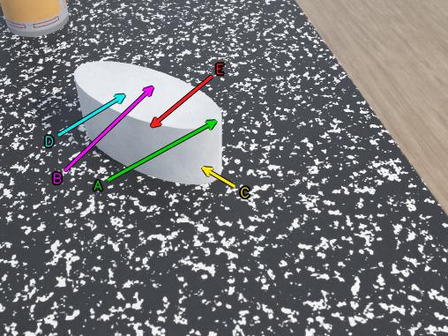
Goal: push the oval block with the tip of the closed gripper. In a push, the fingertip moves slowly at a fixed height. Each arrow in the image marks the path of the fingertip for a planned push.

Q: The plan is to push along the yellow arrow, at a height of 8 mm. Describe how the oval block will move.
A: It slides along with almost no turn.
